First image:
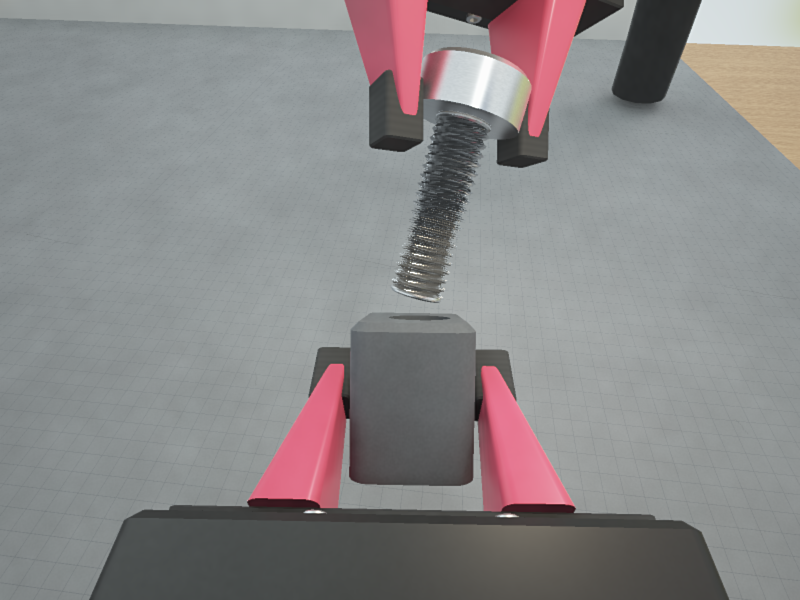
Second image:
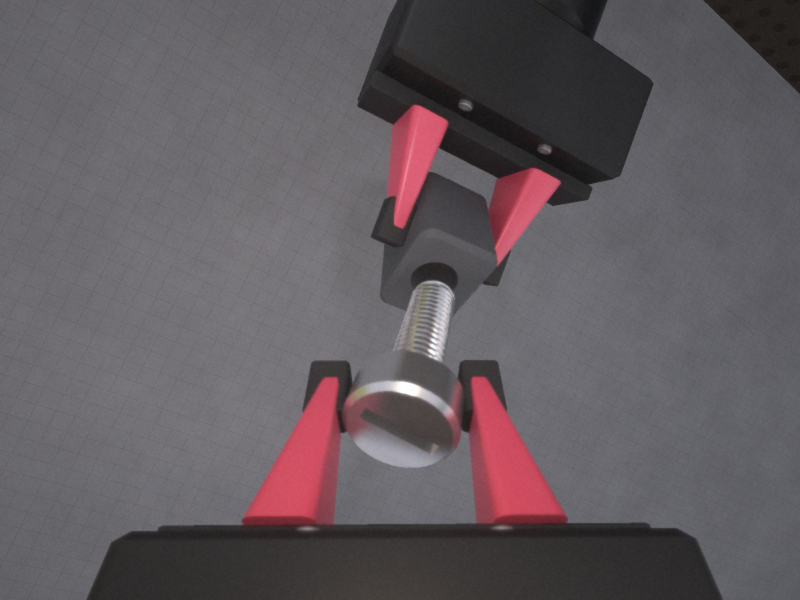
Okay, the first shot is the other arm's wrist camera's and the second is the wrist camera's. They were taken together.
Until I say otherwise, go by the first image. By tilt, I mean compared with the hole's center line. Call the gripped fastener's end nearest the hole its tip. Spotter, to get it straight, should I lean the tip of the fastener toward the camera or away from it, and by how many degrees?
Toward the camera, 7°
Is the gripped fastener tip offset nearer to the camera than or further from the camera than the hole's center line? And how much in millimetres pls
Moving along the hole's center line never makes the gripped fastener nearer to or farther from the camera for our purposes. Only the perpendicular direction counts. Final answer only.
3 mm further
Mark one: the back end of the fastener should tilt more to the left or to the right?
left
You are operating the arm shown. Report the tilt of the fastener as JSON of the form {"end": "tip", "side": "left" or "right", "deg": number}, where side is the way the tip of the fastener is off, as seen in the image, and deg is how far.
{"end": "tip", "side": "left", "deg": 15}
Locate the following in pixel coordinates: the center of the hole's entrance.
(419, 317)
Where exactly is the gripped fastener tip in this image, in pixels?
(415, 295)
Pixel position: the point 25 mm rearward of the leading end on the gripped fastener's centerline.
(439, 211)
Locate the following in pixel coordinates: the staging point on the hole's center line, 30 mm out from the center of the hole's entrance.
(421, 212)
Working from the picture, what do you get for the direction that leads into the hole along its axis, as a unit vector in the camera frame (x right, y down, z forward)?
[-0.01, 1.00, 0.04]
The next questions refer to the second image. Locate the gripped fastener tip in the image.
(433, 297)
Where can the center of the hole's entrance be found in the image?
(434, 280)
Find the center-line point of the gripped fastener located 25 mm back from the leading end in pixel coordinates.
(423, 339)
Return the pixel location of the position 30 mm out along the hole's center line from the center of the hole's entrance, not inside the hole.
(436, 343)
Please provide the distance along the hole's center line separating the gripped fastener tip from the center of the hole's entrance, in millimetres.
6
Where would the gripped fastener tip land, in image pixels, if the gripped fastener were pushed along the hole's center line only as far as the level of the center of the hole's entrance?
(433, 286)
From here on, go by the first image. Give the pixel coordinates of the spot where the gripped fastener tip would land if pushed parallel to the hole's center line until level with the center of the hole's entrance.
(415, 316)
